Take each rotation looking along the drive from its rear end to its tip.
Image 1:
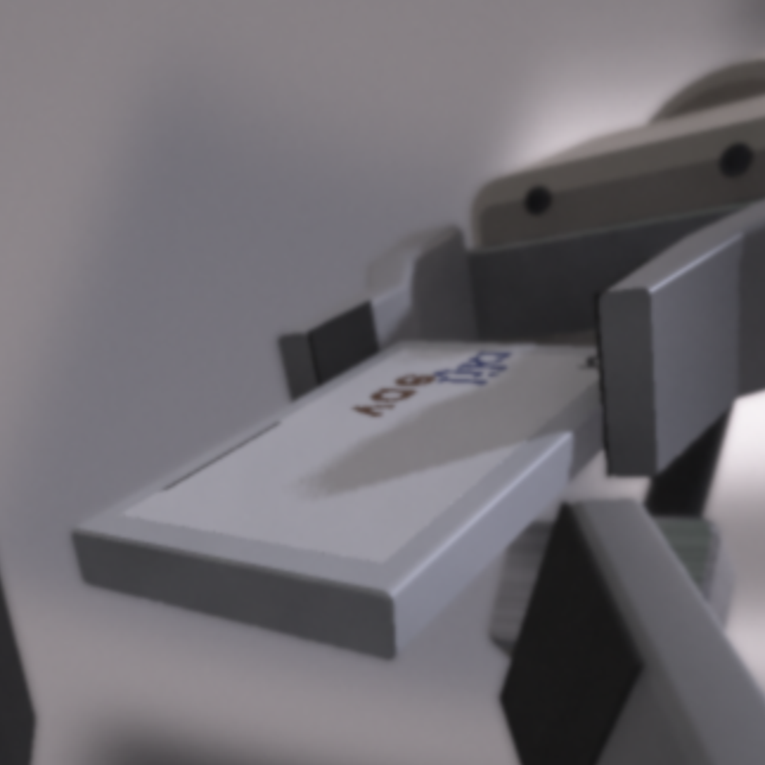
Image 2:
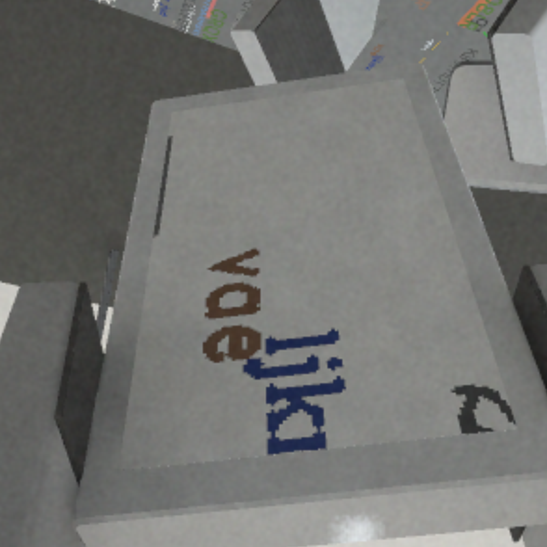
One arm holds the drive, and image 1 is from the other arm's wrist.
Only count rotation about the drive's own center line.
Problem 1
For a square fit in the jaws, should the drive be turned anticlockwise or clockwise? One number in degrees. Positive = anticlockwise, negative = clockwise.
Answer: -8
